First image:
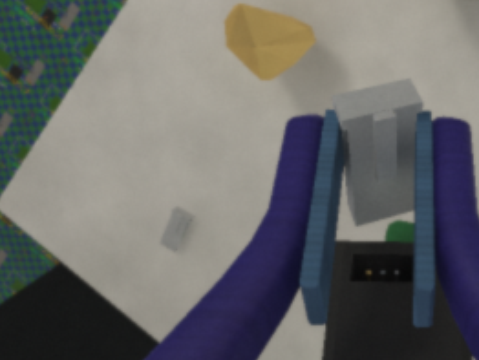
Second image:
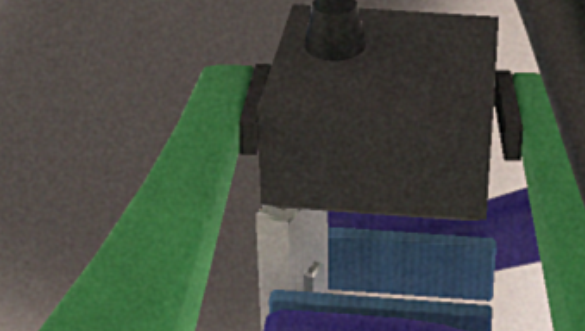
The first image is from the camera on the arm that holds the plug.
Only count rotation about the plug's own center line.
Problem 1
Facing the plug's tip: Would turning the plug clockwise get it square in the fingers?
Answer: No
